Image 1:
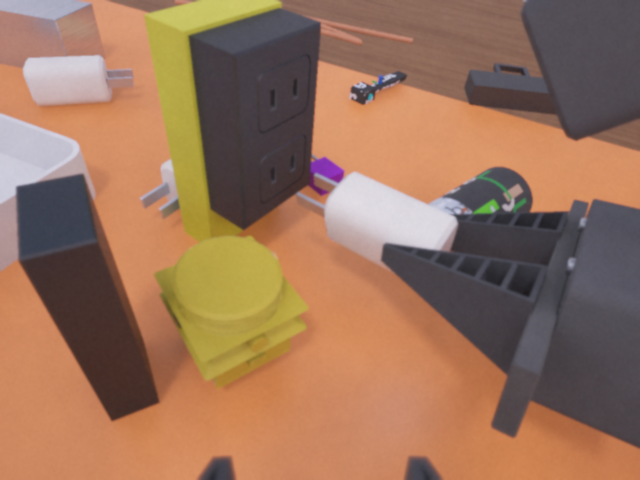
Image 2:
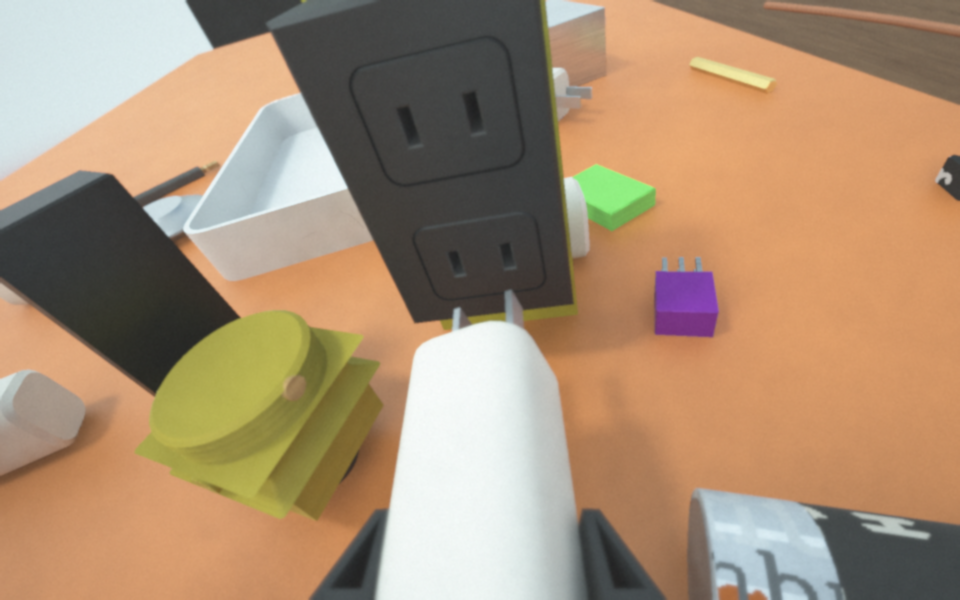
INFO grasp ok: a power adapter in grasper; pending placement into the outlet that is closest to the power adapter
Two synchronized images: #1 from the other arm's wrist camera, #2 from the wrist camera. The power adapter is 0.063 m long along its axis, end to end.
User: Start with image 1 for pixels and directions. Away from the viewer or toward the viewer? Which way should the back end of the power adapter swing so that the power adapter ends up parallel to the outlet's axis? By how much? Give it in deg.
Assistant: 2° toward
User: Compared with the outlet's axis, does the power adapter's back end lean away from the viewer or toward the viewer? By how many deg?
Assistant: 2° away
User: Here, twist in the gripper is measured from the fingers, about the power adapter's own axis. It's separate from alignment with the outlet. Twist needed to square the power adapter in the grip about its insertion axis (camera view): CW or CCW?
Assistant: CW
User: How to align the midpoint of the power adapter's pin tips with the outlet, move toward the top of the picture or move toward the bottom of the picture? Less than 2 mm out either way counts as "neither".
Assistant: Up
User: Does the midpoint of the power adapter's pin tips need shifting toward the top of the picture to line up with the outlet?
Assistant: Yes
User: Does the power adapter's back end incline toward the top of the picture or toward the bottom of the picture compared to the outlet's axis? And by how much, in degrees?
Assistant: 2° up
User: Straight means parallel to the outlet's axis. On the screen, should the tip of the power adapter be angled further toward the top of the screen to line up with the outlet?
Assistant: Yes
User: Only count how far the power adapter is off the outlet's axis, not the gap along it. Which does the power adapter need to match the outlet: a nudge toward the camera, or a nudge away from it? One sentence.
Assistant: It needs a nudge toward the camera.
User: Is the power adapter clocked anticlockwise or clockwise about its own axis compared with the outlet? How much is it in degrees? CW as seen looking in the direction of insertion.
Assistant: 13° anticlockwise
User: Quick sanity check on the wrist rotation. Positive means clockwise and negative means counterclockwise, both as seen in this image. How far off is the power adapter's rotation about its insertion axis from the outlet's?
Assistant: -13°
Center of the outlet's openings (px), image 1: (283, 169)
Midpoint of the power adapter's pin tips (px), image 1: (306, 188)
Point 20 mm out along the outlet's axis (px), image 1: (320, 188)
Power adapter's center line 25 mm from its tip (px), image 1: (355, 212)
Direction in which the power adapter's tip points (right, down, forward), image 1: [-0.82, -0.44, 0.37]
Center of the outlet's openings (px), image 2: (481, 260)
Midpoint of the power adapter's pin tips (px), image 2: (488, 307)
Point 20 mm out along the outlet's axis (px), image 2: (476, 320)
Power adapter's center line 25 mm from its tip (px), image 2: (488, 401)
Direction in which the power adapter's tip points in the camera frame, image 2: [0.00, -0.69, 0.72]
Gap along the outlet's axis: 12 mm
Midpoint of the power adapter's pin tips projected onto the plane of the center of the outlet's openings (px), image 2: (490, 273)
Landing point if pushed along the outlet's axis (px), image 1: (285, 176)
